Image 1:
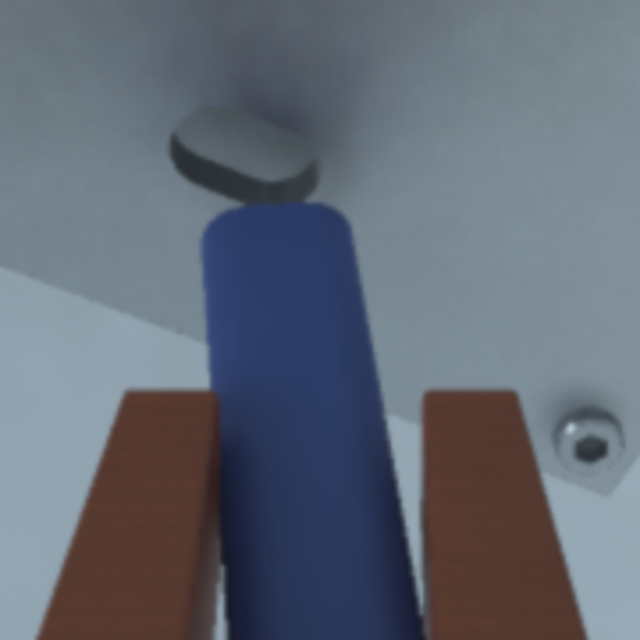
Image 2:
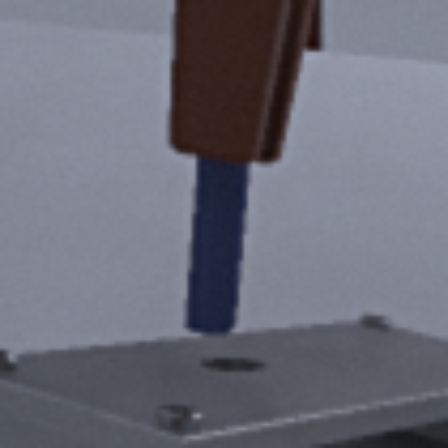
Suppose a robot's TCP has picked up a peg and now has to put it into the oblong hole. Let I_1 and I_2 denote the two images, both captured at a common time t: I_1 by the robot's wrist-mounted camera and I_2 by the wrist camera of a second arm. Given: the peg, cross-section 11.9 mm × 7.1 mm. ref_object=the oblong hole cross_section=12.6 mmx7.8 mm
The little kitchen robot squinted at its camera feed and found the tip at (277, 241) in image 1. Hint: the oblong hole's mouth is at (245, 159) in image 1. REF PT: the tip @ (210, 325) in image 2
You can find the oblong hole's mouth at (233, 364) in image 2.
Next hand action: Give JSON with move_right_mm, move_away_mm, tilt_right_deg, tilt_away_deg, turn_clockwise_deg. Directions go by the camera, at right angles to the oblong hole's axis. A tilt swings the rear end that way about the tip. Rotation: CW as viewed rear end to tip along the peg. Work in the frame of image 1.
{"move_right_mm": -2.5, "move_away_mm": -3.9, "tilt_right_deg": -4, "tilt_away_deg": -1, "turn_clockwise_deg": 27}
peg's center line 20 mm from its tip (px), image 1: (297, 406)
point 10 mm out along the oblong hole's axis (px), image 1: (244, 229)
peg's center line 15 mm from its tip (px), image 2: (218, 229)
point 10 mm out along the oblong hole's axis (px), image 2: (241, 302)
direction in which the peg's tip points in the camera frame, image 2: [-0.12, 0.92, 0.36]
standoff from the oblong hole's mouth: 6 mm
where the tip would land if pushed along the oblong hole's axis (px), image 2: (206, 363)
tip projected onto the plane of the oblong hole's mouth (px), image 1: (276, 200)
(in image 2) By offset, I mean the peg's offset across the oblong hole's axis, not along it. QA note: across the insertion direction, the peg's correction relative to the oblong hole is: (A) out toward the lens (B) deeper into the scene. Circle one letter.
B
